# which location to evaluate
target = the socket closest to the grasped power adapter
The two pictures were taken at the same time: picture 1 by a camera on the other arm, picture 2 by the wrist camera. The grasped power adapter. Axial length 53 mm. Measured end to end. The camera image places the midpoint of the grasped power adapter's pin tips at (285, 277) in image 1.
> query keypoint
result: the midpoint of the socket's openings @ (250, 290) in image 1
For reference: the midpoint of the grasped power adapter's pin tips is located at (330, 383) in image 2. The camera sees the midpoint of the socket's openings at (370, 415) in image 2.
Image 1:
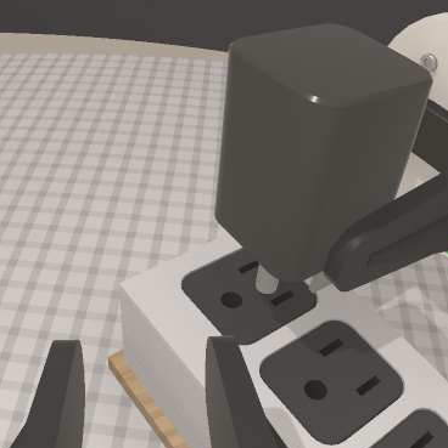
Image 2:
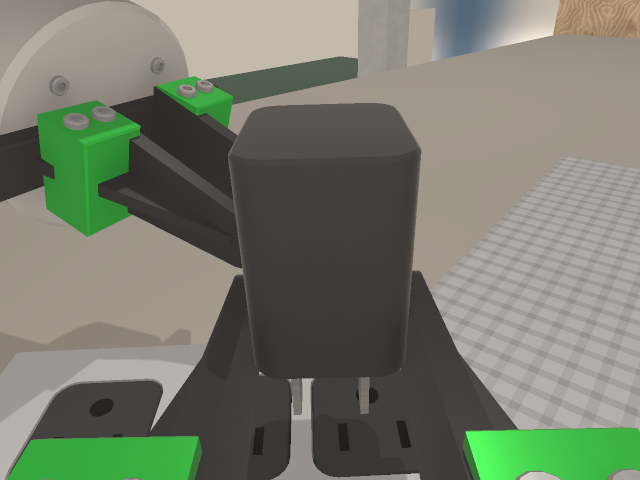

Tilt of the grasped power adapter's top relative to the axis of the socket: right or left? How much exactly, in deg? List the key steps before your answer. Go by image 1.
Tip at (285, 277)
50 mm back along its center line: (331, 73)
If it were straight, that would be at (331, 73)
The difference has a component of 0.0 px right
At about 5.95 px/mm, that's 0.0 / 5.95 = 0.0 mm
Its top leans asin(0.0 / 50) = 0° that way
=> 0°
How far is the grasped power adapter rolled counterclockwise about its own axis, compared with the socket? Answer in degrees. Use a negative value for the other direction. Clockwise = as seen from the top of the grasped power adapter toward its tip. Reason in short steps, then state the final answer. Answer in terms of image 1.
Across its tip, its midline runs from (266, 258) to (306, 298)
Matched to the socket, that would run from (265, 258) to (306, 297)
So it's rolled about 2° clockwise
=> -2
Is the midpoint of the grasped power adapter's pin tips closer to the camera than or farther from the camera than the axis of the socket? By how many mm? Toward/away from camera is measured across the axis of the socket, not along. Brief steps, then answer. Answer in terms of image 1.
Image 1: tip at (285, 277), socket at (250, 290)
Image 2: tip at (330, 383), socket at (370, 415)
Let g be the gap along the axis, d the offset away from image 1's camera, and s the offset to the right in image 1
s ≈ 7.5 mm
In image 1 it looks 4.4 mm out along the axis: 0.68 g + 0.73 d - 0.03 s = 4.4
In image 2 it looks 5.7 mm out along the axis: 0.65 g - 0.5 d - 0.57 s = 5.7
Solving: g = 11.8 mm, d = -4.6 mm
=> Closer, 4.6 mm
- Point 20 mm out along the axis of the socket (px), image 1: (262, 229)
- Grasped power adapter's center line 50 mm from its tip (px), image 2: (324, 147)
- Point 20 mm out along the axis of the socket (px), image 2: (372, 346)
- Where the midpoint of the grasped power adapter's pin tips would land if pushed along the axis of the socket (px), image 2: (331, 422)
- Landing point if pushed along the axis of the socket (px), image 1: (277, 311)
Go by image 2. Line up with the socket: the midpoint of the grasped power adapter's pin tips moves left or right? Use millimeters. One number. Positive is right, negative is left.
8.5
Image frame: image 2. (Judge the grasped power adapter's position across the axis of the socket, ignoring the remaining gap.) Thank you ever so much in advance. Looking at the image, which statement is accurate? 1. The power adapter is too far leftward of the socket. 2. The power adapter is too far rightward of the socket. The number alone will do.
1
